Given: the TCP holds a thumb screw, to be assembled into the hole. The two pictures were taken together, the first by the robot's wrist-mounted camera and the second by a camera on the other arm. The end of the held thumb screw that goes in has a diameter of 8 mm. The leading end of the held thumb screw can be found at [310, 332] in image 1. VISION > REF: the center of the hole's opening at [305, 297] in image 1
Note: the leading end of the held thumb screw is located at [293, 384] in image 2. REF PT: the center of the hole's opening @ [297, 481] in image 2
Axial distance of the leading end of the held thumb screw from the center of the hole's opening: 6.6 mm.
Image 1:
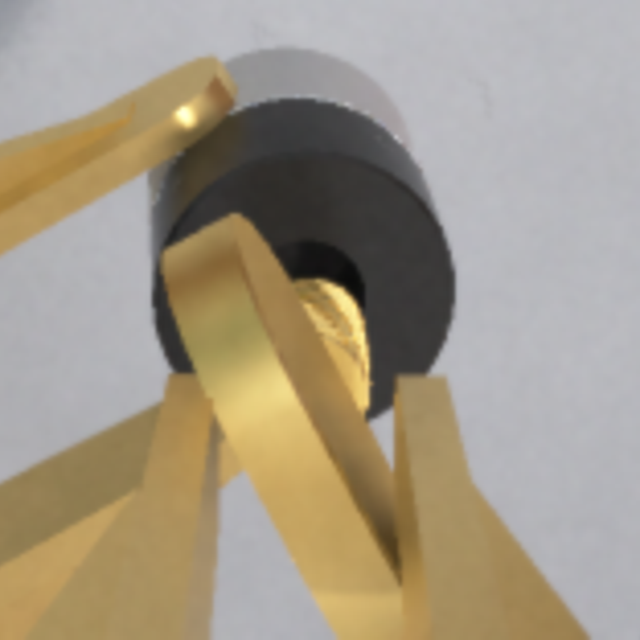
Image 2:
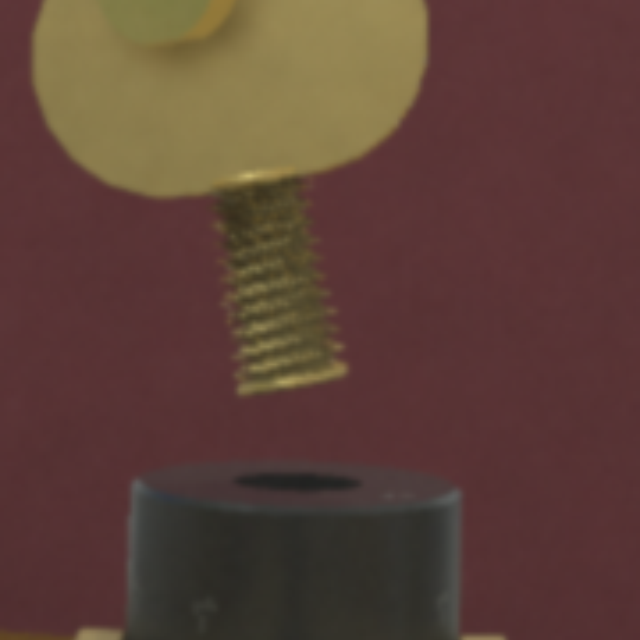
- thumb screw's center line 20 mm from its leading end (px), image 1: [308, 418]
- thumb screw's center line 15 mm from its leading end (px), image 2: [254, 170]
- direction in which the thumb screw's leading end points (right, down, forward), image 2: [0.18, 0.97, -0.13]
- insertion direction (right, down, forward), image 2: [-0.03, 0.99, -0.11]
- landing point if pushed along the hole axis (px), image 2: [290, 481]
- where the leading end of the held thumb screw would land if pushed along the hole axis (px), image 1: [303, 292]
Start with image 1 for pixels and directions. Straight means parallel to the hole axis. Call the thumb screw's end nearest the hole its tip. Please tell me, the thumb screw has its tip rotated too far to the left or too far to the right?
Too far to the right.
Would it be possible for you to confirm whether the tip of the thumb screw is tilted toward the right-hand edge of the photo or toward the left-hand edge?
It is tilted toward the right-hand edge.
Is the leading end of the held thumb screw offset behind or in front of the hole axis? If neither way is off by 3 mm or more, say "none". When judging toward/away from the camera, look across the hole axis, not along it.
none
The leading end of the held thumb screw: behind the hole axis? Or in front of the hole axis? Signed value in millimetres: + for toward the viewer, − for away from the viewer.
0.5
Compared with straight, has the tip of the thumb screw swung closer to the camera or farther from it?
farther
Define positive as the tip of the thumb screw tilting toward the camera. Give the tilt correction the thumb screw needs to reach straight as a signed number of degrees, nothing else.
11.9
